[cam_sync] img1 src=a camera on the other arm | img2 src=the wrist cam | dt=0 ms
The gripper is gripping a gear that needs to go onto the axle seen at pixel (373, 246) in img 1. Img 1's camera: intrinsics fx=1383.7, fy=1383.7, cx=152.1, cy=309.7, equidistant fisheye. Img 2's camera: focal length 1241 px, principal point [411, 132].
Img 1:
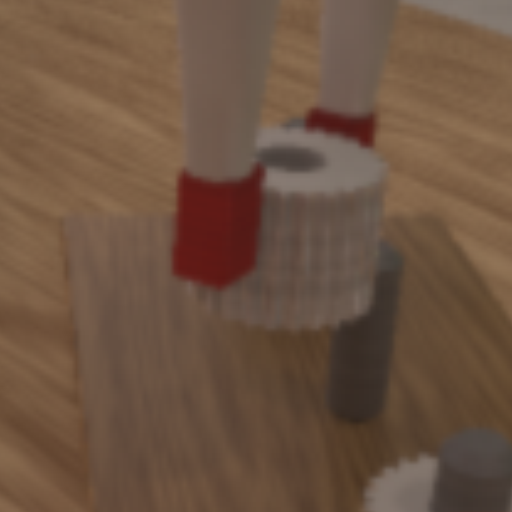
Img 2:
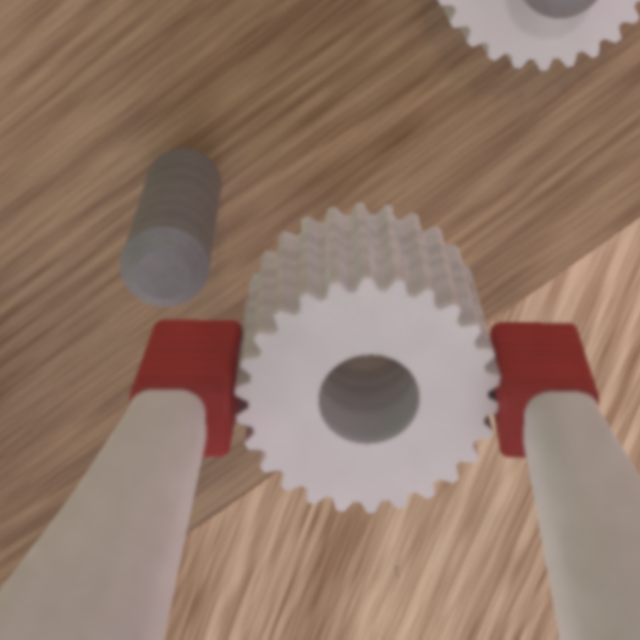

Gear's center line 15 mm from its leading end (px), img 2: [367, 373]
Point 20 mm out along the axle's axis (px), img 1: [386, 127]
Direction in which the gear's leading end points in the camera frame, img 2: [-0.08, -0.32, 0.95]
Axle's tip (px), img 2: [163, 274]
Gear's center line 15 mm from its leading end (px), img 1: [288, 193]
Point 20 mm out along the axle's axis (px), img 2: [143, 359]
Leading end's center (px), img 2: [361, 310]
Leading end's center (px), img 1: [279, 288]
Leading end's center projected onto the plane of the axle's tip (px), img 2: [361, 309]
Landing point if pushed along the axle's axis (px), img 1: [279, 290]

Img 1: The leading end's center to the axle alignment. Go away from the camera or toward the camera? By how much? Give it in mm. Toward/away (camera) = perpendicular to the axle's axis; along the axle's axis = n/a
19.3 mm away

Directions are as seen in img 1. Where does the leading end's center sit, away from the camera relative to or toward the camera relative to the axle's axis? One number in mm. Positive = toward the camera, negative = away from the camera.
19.3

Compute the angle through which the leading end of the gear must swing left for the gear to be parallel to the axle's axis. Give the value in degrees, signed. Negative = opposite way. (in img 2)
1
